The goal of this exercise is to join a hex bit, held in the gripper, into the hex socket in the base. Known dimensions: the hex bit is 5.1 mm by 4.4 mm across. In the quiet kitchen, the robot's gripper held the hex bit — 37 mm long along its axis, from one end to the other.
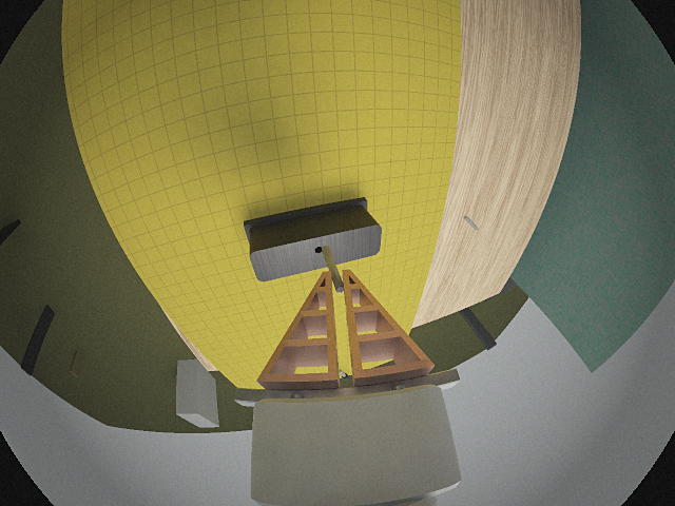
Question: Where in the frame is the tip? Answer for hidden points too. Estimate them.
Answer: (325, 248)

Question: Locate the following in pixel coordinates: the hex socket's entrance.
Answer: (318, 249)

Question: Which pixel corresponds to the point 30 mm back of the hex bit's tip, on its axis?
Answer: (337, 280)

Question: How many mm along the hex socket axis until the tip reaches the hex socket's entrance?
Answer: 10 mm

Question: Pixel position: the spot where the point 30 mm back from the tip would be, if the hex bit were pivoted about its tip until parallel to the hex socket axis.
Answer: (340, 281)

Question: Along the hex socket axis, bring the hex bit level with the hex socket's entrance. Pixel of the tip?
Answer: (321, 239)

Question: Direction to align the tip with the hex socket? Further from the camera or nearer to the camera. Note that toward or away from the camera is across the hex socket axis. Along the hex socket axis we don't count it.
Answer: further

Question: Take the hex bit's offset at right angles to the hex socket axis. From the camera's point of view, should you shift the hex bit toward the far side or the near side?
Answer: The far side

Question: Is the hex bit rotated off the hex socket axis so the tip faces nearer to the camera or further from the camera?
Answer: further

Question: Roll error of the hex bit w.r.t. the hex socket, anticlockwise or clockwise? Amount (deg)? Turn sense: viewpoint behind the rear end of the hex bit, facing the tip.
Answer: Unclear from this view: probably between 21.0° clockwise and 21.0° anticlockwise. A closer look or another angle would help.

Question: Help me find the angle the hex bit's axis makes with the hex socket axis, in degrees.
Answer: 4.2°
